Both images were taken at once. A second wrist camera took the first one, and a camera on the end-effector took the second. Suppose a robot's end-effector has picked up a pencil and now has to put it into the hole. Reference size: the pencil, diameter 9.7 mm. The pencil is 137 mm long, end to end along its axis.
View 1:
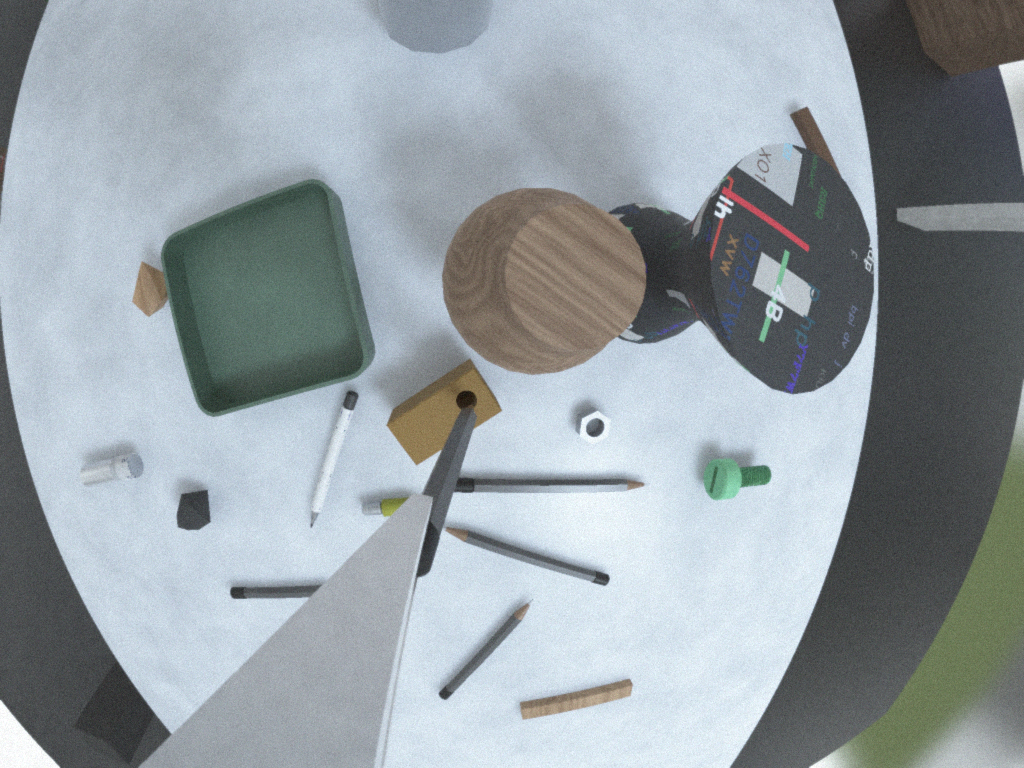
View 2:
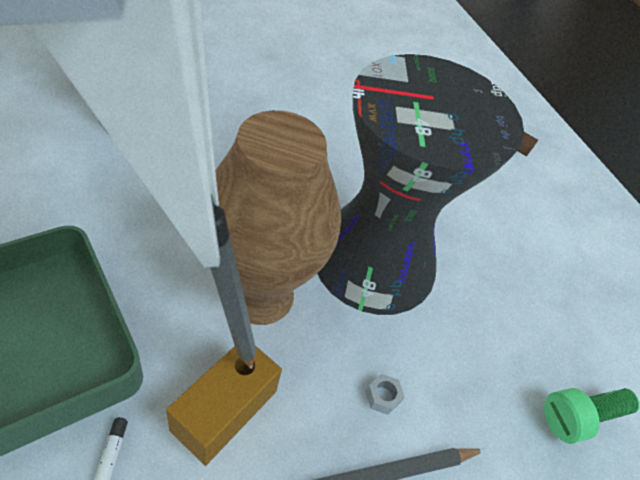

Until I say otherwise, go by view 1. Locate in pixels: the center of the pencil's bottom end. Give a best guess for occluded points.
(471, 405)
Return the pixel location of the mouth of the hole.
(466, 400)
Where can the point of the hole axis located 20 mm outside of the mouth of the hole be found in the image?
(468, 410)
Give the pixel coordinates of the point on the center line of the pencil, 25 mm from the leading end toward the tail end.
(465, 419)
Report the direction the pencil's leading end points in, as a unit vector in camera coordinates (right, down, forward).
[0.02, -0.22, 0.97]
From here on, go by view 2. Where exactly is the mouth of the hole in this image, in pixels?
(245, 365)
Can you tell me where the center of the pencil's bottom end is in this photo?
(250, 367)
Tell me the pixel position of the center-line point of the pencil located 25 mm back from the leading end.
(246, 349)
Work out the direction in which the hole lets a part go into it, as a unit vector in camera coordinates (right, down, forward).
[-0.17, 0.61, 0.78]
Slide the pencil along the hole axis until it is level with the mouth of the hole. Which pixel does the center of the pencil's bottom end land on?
(250, 368)
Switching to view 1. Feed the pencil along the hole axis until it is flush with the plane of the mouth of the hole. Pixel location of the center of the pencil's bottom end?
(471, 404)
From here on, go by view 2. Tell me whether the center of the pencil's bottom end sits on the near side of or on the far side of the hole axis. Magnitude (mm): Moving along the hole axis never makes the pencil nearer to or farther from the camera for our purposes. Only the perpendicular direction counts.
1.2 mm to the near side
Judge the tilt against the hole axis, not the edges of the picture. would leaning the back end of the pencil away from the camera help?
yes
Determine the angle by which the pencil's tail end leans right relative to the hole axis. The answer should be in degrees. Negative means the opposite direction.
-9
